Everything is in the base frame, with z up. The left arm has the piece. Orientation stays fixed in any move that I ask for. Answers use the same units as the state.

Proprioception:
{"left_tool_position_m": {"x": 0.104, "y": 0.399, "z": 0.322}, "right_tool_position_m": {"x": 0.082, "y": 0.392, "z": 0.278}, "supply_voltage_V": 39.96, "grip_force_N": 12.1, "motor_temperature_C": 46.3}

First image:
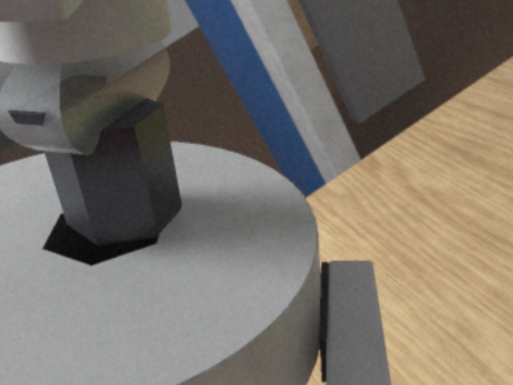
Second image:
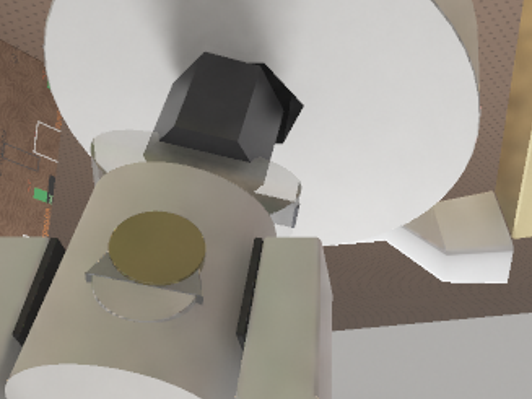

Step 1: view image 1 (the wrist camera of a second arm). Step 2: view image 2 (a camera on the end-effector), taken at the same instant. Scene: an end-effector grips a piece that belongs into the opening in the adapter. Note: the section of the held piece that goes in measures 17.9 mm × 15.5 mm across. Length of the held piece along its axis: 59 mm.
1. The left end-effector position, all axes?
{"x": 0.104, "y": 0.399, "z": 0.322}
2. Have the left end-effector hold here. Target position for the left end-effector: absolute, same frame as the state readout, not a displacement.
{"x": 0.104, "y": 0.399, "z": 0.322}
